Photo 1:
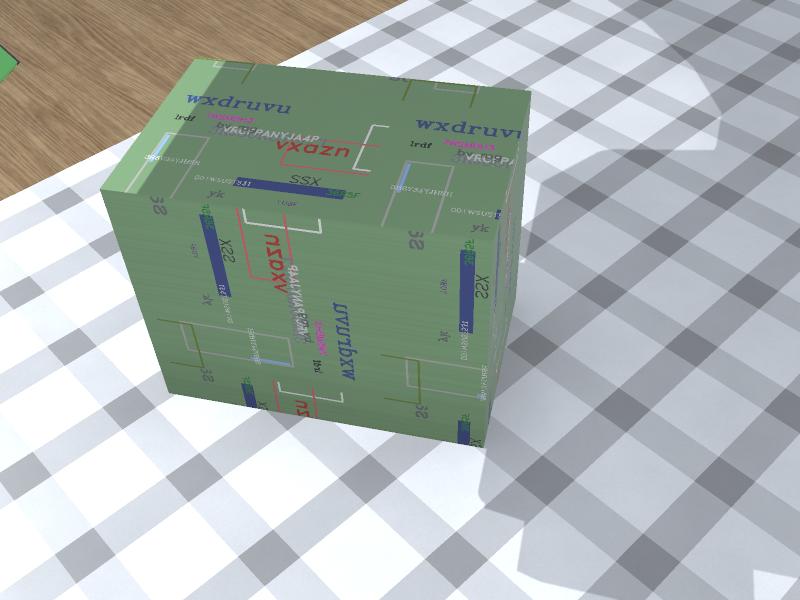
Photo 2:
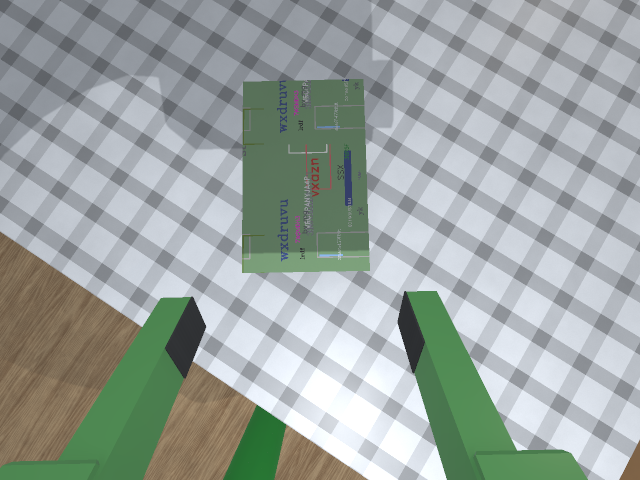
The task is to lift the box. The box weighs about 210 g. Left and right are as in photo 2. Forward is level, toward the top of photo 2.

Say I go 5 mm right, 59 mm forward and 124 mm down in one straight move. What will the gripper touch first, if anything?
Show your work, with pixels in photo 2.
Path of the gripper's tip: (300, 309) to (317, 218)
Height above the table: 134 mm to 10 mm
After 121 mm, the body of the gripper hits the box at (364, 270).
Answer: The box
